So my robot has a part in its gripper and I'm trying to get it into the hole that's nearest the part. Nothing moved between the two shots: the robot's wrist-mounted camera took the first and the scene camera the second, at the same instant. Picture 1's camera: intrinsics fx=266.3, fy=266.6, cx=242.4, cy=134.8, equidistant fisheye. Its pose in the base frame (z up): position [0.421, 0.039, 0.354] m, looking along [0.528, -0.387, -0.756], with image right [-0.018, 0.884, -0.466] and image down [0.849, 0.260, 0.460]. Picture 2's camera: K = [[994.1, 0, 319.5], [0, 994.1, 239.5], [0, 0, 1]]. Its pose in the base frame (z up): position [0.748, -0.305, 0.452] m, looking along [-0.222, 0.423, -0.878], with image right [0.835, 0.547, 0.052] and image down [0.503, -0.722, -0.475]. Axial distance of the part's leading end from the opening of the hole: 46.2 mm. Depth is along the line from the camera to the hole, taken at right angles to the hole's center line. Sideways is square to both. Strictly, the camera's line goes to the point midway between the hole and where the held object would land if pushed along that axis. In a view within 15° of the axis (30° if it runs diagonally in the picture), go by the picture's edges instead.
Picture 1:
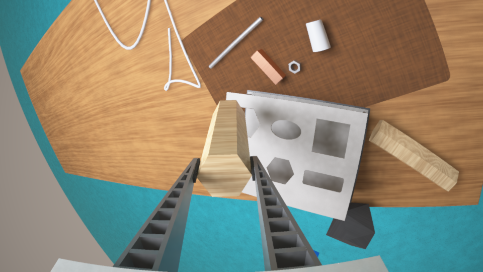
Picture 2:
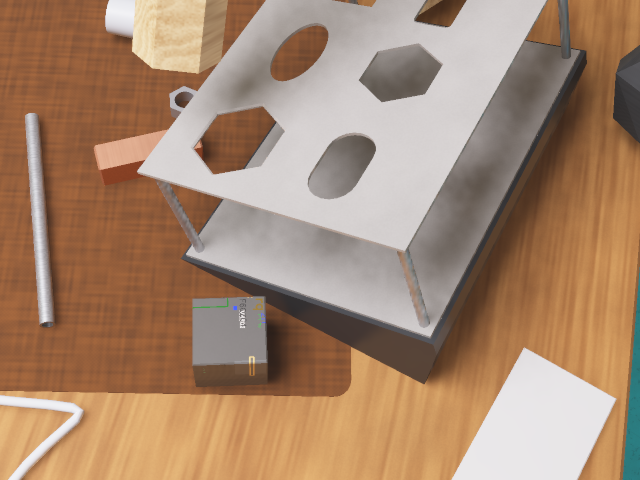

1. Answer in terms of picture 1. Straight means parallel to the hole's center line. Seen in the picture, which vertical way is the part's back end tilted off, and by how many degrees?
Down, 18°
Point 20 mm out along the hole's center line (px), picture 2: (224, 107)
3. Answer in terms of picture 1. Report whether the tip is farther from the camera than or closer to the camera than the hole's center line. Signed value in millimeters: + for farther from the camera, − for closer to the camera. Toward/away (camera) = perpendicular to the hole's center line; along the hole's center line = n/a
-5.7
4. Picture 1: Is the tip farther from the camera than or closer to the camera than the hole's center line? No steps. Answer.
Closer
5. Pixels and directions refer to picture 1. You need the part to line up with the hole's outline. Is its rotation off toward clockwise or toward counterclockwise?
It's off toward counterclockwise.
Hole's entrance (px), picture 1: (244, 122)
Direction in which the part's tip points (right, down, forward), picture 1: [-0.03, -0.37, 0.93]
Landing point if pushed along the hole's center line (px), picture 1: (246, 110)
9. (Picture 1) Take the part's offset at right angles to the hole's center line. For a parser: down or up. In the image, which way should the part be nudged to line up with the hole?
down
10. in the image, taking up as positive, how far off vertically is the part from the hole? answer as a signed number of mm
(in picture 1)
+14.3 mm
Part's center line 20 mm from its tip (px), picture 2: (180, 10)
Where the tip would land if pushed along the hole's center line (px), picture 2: (211, 129)
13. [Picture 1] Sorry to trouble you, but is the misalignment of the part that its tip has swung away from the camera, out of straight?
Yes
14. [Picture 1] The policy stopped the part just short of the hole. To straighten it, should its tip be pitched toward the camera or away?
Its tip should be pitched toward the camera.
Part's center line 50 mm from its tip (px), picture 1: (227, 128)
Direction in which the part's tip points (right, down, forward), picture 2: [-0.16, 0.85, 0.51]
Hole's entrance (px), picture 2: (238, 138)
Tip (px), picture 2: (176, 56)
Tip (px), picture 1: (228, 113)
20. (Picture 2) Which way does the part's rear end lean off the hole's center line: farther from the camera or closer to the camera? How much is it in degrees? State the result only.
Farther, 13°
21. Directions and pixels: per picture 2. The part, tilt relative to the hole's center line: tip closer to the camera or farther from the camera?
Closer
